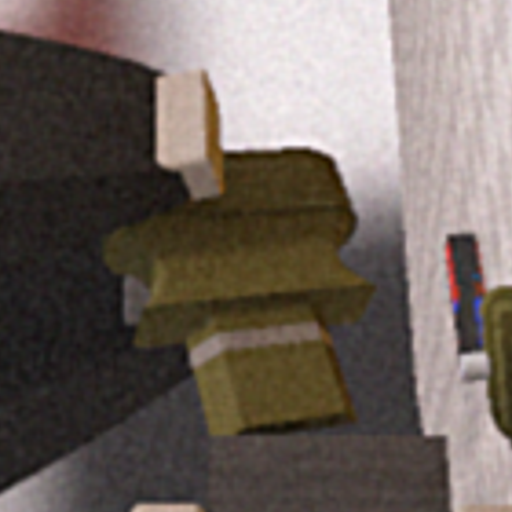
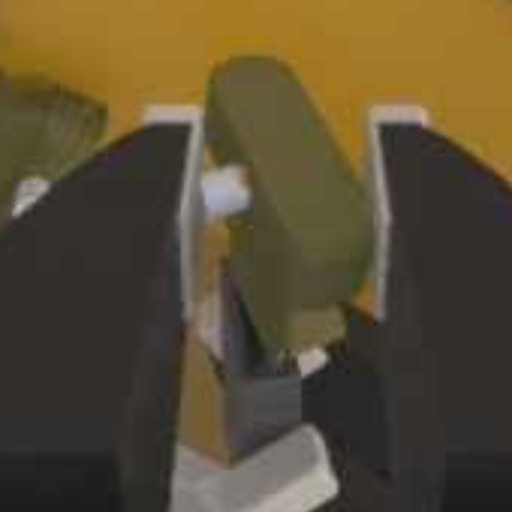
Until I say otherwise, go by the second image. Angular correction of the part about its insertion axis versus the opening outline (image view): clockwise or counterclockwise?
clockwise
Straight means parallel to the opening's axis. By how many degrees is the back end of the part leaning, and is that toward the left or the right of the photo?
5°, toward the right.
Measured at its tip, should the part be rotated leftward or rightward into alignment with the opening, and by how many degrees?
Rightward, 5°
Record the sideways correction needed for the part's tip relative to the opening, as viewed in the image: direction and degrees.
Right, 5°
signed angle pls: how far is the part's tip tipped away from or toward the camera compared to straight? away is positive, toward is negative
+16°
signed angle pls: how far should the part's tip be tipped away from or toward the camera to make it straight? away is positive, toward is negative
-16°
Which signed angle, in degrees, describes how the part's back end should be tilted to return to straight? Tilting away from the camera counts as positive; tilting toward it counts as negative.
+16°
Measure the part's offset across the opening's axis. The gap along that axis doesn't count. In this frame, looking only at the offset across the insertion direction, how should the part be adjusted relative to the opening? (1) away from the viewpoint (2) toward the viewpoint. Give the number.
1
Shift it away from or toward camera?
Away
